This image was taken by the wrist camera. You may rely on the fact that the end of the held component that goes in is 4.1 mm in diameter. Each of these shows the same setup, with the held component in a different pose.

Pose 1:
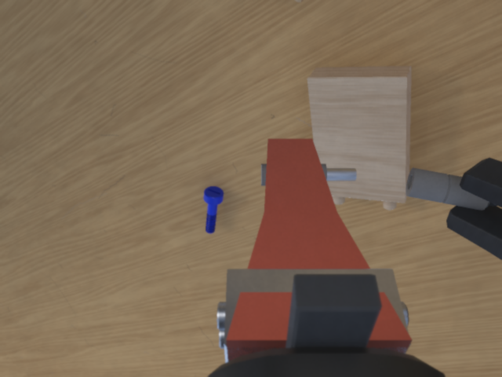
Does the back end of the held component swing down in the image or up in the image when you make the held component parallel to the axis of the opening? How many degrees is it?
up, 11°
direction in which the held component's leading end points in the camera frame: [1.00, 0.00, 0.00]

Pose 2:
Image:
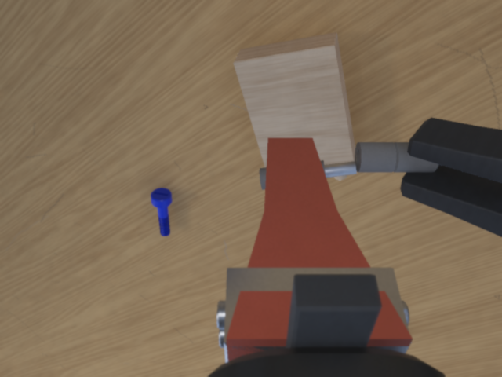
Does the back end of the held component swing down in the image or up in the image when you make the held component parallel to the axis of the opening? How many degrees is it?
up, 7°
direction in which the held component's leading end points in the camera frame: [0.98, -0.12, -0.15]

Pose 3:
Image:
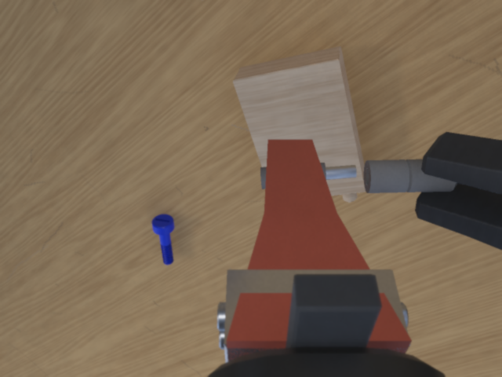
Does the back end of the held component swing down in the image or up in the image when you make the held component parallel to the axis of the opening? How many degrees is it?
up, 3°
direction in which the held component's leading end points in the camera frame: [0.99, -0.07, -0.08]

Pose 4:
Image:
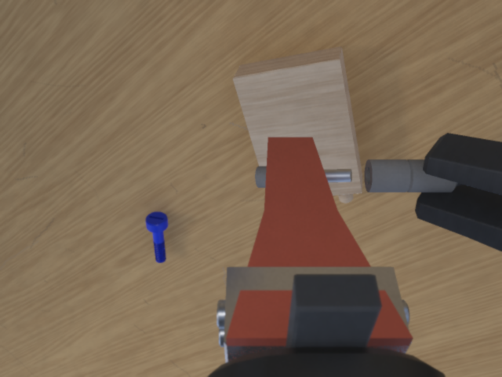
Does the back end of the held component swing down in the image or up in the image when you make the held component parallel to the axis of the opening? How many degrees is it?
up, 1°
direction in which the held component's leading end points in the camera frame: [0.94, -0.01, -0.35]
